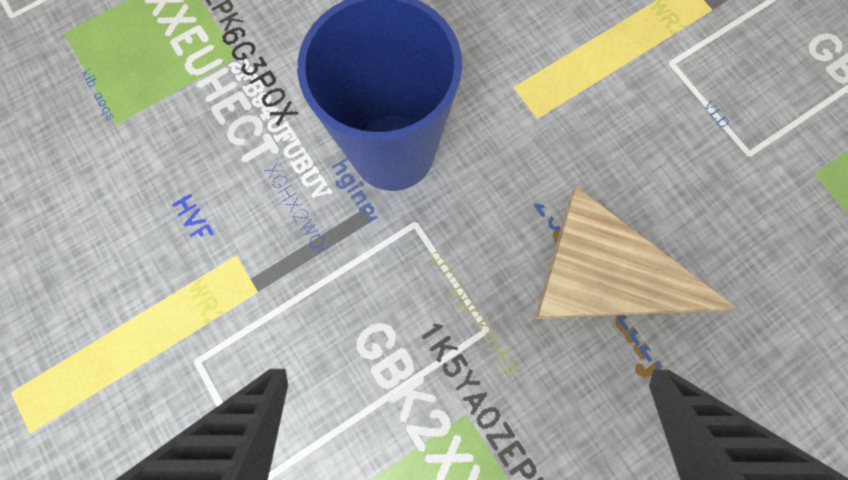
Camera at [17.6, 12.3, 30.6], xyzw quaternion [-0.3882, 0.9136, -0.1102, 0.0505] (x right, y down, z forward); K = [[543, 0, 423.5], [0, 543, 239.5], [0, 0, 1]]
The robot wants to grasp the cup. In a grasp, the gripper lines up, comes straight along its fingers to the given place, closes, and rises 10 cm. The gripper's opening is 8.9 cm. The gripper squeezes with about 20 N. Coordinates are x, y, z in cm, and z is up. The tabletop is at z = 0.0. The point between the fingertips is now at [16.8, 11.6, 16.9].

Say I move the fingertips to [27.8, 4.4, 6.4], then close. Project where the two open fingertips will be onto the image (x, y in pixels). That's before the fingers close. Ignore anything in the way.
[307, 104] and [488, 104]

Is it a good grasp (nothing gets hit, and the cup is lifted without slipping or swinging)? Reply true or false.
true
